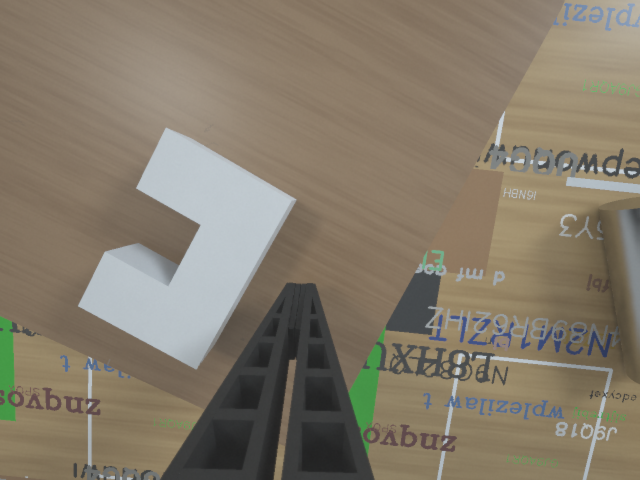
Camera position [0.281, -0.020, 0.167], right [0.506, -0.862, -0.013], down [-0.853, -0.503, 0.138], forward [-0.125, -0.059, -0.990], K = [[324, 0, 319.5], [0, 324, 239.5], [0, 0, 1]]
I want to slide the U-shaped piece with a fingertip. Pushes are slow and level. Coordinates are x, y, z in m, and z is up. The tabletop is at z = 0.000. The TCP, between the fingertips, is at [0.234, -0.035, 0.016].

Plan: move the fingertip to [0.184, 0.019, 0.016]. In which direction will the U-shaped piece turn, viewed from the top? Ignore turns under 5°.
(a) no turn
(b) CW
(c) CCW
b

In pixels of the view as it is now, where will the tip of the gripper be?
[154, 327]

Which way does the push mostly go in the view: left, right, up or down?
left

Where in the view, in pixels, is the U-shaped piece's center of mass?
[199, 253]

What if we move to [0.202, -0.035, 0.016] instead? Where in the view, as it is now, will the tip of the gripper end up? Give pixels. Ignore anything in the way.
[268, 351]

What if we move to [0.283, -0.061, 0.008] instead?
[397, 235]
